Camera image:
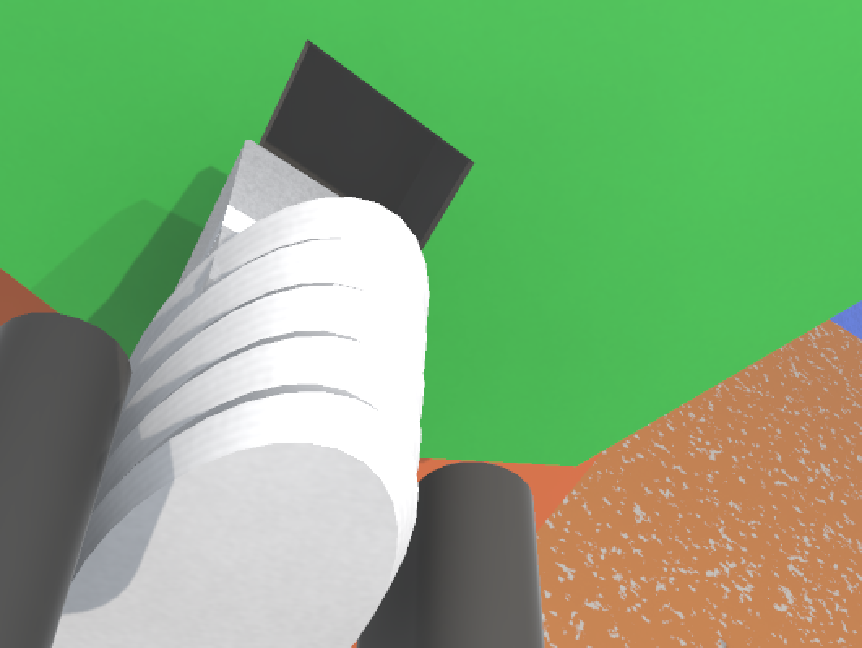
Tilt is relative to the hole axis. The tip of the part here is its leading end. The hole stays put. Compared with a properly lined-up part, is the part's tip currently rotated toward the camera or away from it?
The tip is rotated 8.7° toward the camera.
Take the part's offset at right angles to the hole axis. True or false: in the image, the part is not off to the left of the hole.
False
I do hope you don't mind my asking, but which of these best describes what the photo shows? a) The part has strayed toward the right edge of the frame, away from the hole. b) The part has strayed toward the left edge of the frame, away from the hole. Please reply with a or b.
b
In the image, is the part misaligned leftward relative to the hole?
Yes
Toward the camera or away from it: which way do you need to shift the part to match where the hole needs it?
Toward
